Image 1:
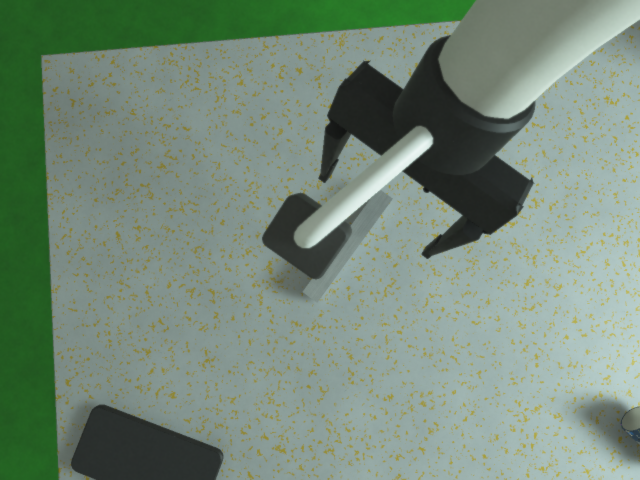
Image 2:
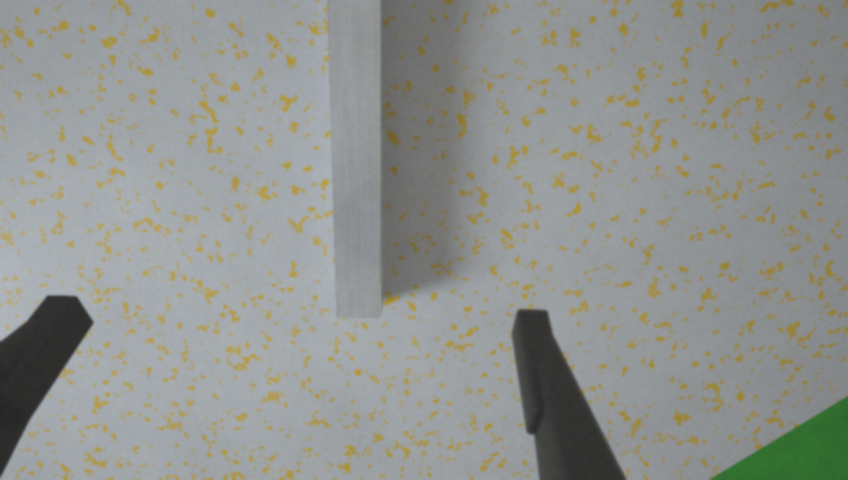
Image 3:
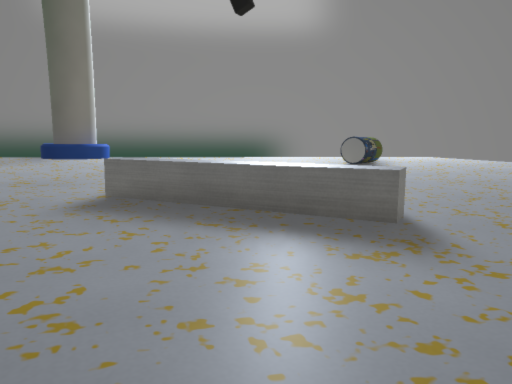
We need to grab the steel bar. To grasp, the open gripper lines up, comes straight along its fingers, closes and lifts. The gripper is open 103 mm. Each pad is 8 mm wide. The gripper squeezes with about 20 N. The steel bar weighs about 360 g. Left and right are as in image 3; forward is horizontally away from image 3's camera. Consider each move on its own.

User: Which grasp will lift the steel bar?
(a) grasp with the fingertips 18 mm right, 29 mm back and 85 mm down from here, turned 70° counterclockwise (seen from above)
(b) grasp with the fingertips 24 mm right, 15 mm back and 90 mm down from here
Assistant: (b)
